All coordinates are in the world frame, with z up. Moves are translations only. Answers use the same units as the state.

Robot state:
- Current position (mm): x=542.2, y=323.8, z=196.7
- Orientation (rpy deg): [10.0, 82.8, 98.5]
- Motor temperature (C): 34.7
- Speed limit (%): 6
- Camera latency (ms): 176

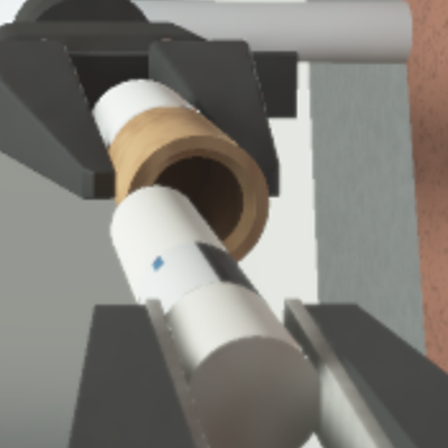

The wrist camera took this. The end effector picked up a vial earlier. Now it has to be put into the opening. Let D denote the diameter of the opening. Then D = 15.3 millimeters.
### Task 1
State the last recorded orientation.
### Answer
[10.0, 82.8, 98.5]

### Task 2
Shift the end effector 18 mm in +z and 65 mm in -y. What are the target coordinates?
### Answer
x=542.2, y=258.8, z=214.7
